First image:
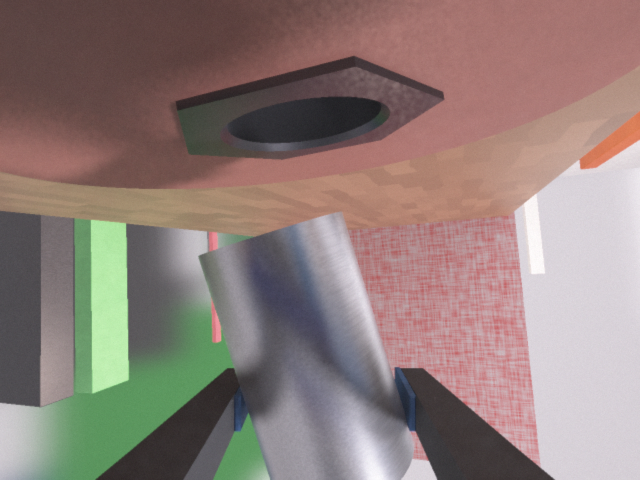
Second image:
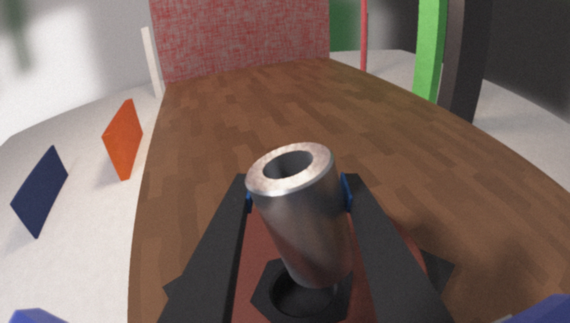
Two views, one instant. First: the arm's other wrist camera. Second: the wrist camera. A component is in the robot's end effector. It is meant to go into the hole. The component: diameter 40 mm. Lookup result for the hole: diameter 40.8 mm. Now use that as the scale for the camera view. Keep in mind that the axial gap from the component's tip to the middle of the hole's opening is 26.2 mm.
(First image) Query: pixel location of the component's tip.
(271,233)
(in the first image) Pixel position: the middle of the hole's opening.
(306,129)
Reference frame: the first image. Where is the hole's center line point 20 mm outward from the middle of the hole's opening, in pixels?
(317,203)
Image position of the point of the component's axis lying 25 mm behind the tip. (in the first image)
(299,320)
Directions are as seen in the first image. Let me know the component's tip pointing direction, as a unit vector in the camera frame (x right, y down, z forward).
[-0.30, -0.95, -0.02]
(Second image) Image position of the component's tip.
(321,259)
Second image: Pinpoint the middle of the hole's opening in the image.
(302,287)
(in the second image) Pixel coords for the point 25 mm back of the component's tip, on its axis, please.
(311,230)
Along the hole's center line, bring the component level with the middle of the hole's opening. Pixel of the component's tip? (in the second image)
(323,283)
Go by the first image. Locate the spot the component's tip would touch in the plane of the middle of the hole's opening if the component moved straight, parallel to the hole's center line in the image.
(257,138)
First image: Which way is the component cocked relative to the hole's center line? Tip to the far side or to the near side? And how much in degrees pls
0°
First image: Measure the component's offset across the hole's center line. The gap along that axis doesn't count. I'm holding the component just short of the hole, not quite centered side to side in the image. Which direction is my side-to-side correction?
Rightward.
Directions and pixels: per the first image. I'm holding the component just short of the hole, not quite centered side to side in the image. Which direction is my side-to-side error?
Leftward.
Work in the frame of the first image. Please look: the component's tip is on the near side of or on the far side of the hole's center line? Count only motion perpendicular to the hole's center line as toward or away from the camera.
far side
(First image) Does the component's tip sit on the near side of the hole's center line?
no
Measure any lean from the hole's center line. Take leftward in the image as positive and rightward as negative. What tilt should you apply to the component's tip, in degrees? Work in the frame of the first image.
-9°
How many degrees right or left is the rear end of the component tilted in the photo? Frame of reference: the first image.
9° right.
